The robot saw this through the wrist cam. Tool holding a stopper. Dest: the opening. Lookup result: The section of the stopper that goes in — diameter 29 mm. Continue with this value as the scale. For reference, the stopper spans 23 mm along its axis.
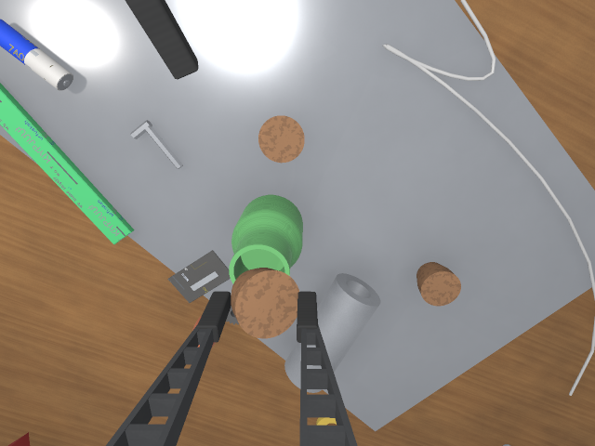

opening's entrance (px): (259, 272)
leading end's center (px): (253, 291)
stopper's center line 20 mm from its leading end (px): (267, 302)
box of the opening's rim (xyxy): [233, 249, 285, 294]
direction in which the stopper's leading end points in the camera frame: [-0.42, -0.06, 0.91]
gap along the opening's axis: 25 mm
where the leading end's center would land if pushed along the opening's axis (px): (260, 268)
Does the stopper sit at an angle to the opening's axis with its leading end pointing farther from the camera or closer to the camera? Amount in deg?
farther, 22.8 degrees
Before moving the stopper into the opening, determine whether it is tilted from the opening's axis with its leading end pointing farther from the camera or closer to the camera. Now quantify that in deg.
farther, 22.8 degrees
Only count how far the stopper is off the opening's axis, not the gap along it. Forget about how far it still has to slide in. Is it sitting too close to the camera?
Yes
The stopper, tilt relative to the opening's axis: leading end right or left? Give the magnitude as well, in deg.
left, 20.2 degrees
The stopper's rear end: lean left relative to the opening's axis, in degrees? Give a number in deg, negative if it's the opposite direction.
-20.2
